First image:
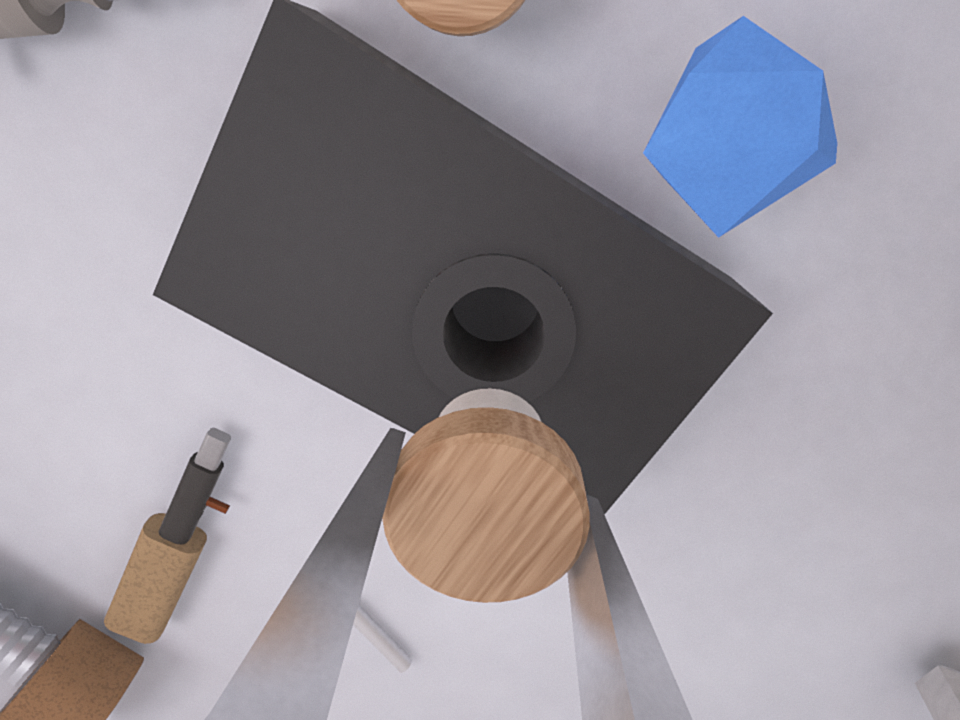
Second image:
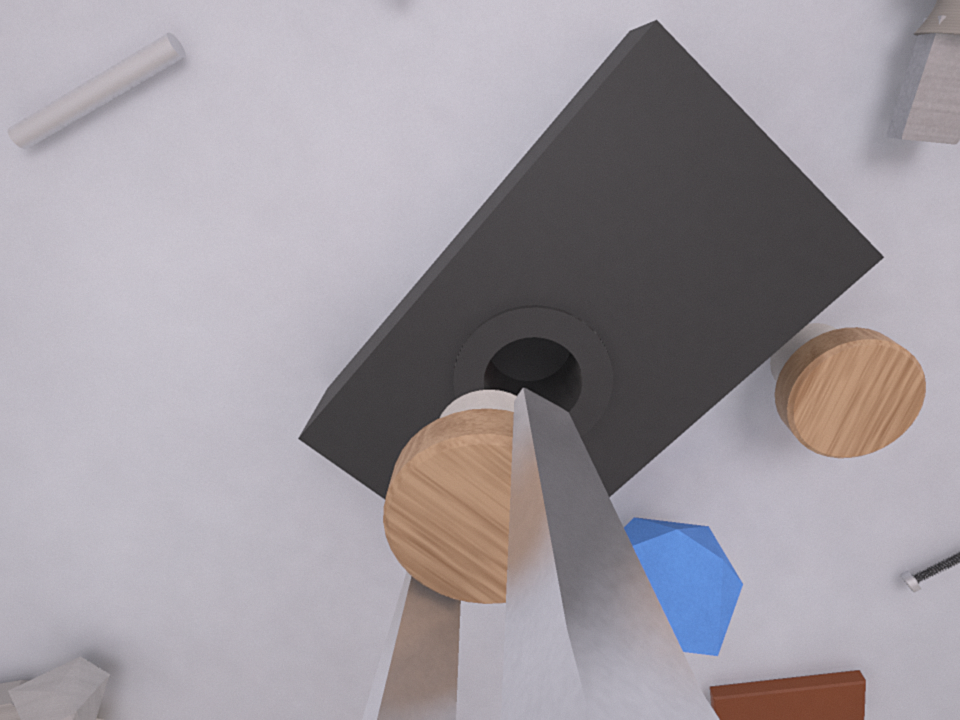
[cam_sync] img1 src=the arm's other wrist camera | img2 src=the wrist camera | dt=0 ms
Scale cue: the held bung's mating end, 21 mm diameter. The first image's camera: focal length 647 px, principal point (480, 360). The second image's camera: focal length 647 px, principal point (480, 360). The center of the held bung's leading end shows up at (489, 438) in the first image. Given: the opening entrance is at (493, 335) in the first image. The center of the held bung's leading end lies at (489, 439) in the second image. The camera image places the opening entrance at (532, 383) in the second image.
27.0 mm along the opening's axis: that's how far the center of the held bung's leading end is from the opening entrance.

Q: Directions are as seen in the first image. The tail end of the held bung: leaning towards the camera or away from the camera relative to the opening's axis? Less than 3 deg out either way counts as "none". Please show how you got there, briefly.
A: Leading end at (489, 438)
20 mm back along its center line: (486, 507)
If it were straight, that would be at (486, 506)
The difference has a component of 0.2 px away from the camera
At about 5.64 px/mm, that's 0.2 / 5.64 = 0.0 mm
Its tail end leans asin(0.0 / 20) = 0° that way
So: none
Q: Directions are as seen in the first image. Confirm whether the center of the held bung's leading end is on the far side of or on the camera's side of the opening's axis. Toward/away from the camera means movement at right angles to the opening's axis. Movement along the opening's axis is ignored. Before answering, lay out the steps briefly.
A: The first image: leading end at (489, 438), opening at (493, 335)
The second image: leading end at (489, 439), opening at (532, 383)
Let g be the gap along the axis, d the offset away from the first image's camera, and s the offset to the right in the first image
s ≈ 0.0 mm
In the first image it looks 17.9 mm out along the axis: 0.36 g + 0.93 d = 17.9
In the second image it looks 9.1 mm out along the axis: 0.43 g - 0.28 d + 0.86 s = 9.1
Solving: g = 26.9 mm, d = 8.8 mm
So: Far side
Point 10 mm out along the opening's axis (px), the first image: (492, 354)
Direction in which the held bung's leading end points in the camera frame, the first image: [0.04, -0.40, 0.92]
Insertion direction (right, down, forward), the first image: [0.04, -0.39, 0.92]
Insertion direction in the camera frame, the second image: [0.04, -0.39, 0.92]
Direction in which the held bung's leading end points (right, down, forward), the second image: [0.04, -0.39, 0.92]
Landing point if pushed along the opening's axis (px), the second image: (492, 375)
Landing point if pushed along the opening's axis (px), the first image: (492, 374)
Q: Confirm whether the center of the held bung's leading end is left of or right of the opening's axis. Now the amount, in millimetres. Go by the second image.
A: Left, 8.6 mm
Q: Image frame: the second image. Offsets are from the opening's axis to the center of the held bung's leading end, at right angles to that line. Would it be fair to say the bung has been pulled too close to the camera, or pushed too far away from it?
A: pulled
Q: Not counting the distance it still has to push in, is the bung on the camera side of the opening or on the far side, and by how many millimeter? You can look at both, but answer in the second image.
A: On the camera side, 2.1 mm.
